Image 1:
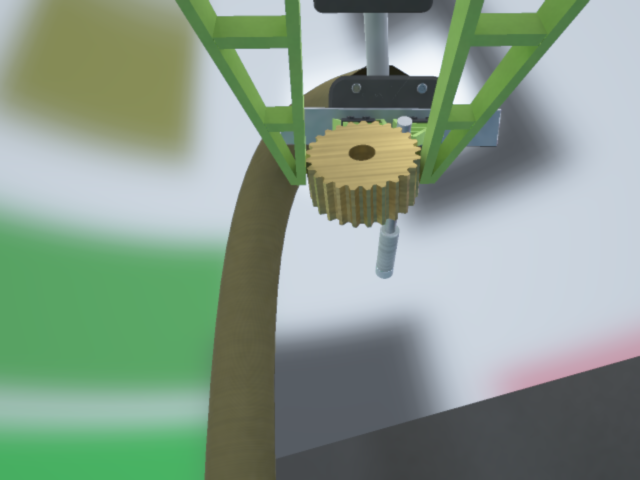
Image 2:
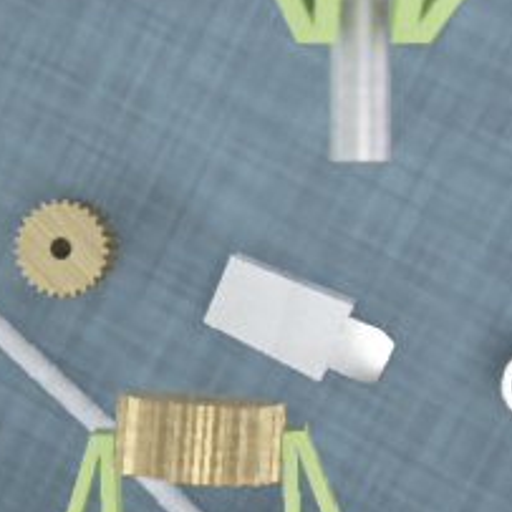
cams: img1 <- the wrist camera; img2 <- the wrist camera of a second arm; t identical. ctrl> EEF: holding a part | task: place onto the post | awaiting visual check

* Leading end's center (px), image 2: [201, 398]
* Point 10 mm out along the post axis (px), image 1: [407, 97]
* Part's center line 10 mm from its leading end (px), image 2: [196, 471]
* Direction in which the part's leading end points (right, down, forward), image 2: [0.07, -0.99, 0.14]
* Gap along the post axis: 32.9 mm

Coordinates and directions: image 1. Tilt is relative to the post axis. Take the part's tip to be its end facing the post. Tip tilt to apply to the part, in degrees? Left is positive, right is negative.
+5°

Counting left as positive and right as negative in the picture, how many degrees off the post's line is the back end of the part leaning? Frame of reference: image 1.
5°
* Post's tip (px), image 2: [359, 161]
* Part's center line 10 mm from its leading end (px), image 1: [362, 152]

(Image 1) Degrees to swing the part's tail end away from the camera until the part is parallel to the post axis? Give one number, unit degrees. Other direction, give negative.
-6

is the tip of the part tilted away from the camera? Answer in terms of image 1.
no

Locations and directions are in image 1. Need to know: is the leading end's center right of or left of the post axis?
Left

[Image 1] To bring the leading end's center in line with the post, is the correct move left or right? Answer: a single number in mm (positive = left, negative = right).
-9.1
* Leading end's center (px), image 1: [363, 190]
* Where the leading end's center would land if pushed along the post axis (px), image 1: [358, 272]
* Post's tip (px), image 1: [404, 121]
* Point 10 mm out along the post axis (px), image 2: [360, 276]

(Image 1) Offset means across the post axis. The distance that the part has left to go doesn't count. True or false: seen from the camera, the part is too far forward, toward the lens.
True
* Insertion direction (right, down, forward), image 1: [0.03, 0.61, 0.79]
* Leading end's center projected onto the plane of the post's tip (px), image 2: [202, 166]
